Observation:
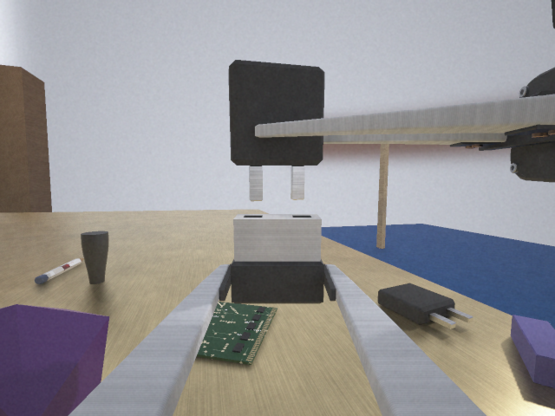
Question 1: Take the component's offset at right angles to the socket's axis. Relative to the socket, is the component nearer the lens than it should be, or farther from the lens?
Farther
